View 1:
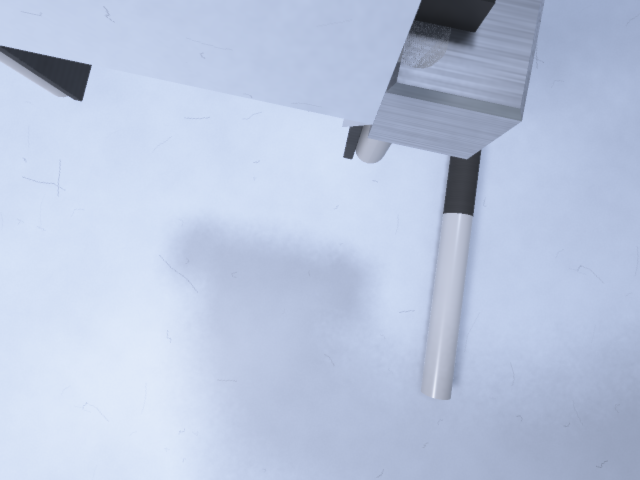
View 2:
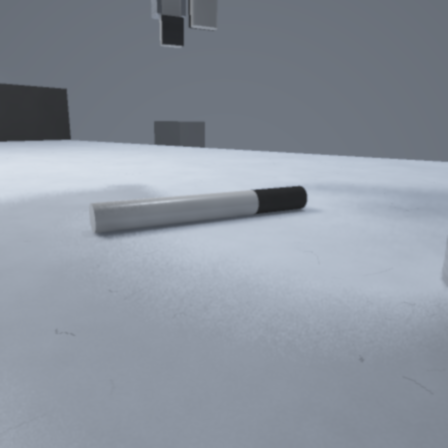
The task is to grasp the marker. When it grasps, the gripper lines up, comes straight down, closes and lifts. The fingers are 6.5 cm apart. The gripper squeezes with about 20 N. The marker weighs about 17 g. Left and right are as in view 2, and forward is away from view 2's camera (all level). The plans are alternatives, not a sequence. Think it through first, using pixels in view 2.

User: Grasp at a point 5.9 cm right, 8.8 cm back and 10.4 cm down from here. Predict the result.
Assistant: Open fingertips: [243, 178] and [296, 192]
Their height above the table: 1.9 cm
Way in: clear.
Between the pads: nothing. They close 0.3 cm short of it.
Answer: The fingers miss it, and close on air.

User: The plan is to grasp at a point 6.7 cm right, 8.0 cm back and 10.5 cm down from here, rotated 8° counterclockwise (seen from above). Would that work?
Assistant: Open fingertips: [248, 178] and [312, 190]
Their height above the table: 1.9 cm
Way in: clear.
Between the pads: nothing. They close 0.2 cm short of it.
Answer: No

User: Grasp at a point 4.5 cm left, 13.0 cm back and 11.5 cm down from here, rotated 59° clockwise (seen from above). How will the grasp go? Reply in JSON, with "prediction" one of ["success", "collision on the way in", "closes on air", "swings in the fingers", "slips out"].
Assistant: Open fingertips: [27, 225] and [129, 204]
Their height above the table: 0.8 cm
Way in: clear.
The fingers overlap it by 0.7 cm from their tips.
They meet a corner or a slope.
That's too steep for friction to hold.
Answer: {"prediction": "slips out"}

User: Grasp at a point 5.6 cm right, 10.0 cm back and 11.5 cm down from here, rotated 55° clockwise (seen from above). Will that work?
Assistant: Open fingertips: [237, 214] and [282, 196]
Their height above the table: 0.8 cm
Way in: a finger hits the marker at [295, 186].
Answer: No

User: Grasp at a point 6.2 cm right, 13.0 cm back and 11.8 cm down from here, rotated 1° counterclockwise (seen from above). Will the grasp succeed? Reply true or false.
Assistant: Open fingertips: [250, 208] and [317, 234]
Their height above the table: 0.6 cm
Way in: a finger hits the marker at [254, 189].
Answer: false
